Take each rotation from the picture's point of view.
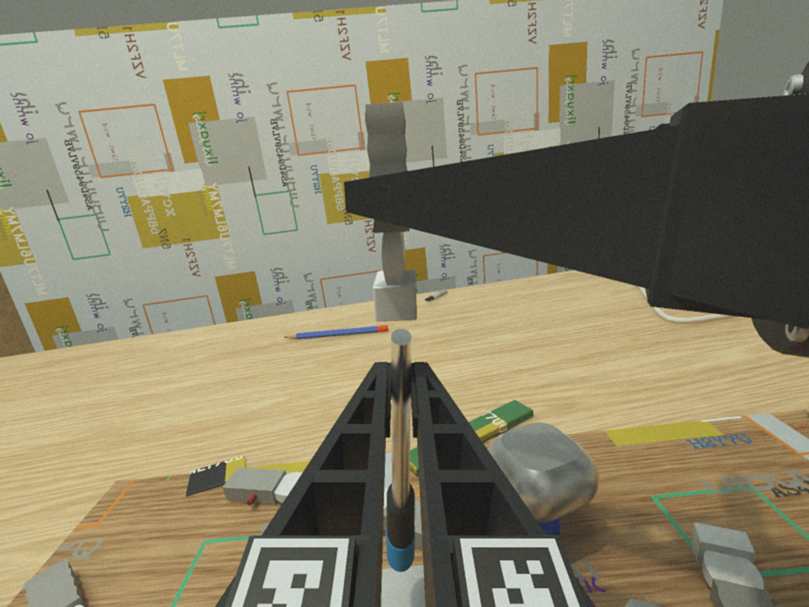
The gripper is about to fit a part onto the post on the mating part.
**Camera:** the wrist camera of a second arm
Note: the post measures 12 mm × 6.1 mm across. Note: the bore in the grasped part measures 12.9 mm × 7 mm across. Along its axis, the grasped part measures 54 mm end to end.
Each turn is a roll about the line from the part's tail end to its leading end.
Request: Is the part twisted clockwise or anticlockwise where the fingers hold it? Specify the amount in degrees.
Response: anticlockwise, 25 degrees
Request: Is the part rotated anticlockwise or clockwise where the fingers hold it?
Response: anticlockwise
